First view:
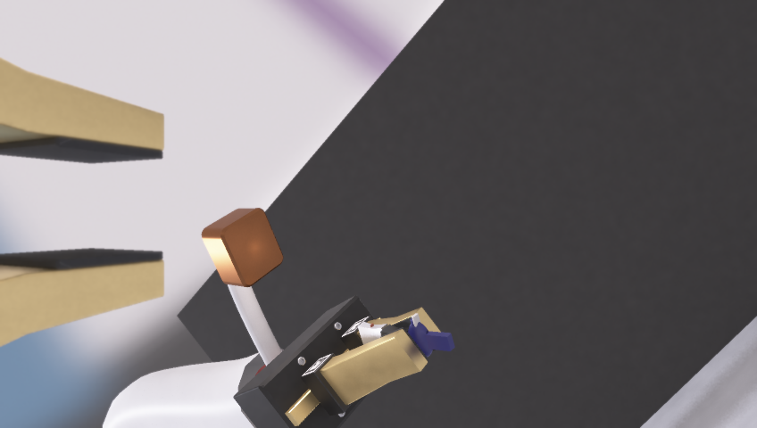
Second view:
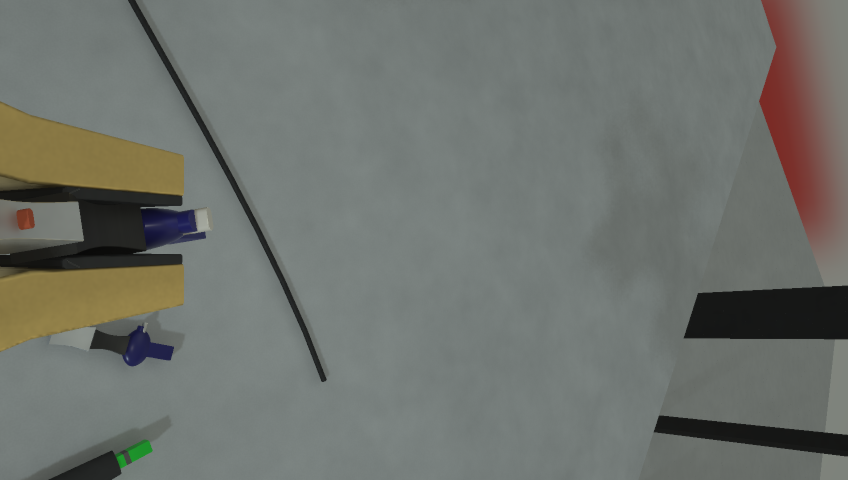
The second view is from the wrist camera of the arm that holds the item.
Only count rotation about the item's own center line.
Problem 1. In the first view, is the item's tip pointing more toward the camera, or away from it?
toward
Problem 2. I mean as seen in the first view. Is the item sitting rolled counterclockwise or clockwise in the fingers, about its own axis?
clockwise
